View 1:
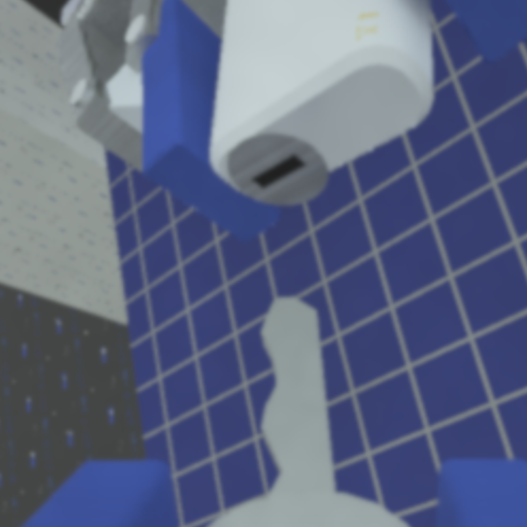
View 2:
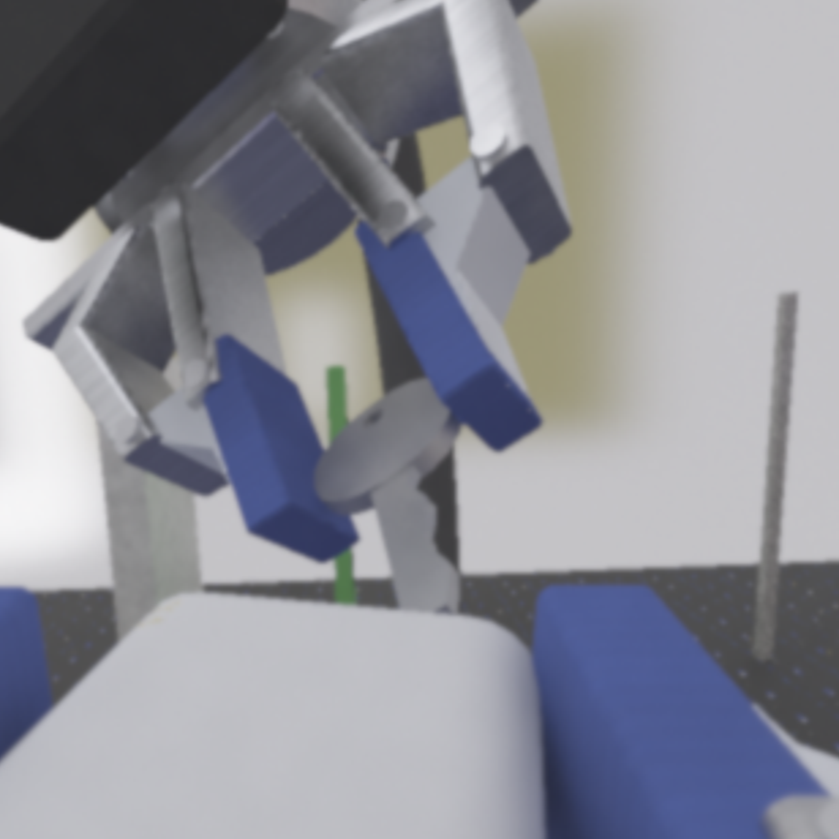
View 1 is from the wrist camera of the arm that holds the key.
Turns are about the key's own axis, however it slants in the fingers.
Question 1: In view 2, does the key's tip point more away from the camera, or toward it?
Toward
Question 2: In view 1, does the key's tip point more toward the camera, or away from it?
Away
